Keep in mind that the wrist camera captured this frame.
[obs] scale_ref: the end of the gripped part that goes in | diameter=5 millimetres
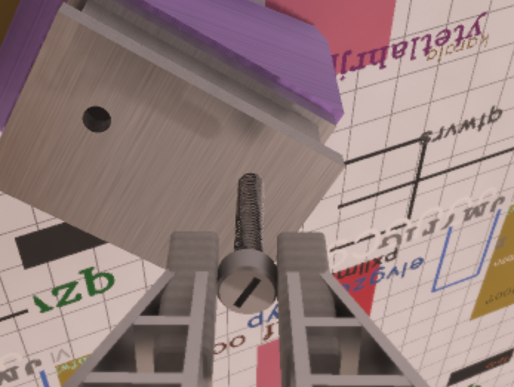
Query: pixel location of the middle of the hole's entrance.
(96, 119)
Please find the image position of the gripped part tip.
(250, 183)
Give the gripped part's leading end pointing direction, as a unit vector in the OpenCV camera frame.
[0.05, -0.60, 0.80]
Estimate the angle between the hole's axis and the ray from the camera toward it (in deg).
26°
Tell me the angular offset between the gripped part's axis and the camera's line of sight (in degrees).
31°
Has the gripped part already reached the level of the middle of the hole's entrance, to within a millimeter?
No
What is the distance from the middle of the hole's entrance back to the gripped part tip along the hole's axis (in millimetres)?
12 mm
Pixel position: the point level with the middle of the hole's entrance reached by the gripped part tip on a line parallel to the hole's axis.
(251, 154)
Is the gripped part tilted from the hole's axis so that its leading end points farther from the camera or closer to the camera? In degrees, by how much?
Closer, 3°
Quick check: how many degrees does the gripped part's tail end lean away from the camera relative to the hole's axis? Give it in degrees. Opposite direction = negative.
3
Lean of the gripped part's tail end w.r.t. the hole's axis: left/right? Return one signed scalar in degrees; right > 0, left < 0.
0
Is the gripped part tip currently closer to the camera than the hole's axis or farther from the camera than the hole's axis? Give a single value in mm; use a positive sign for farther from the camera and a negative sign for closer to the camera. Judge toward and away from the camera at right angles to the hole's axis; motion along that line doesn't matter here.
1
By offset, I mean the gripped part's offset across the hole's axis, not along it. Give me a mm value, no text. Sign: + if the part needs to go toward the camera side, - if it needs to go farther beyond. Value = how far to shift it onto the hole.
1
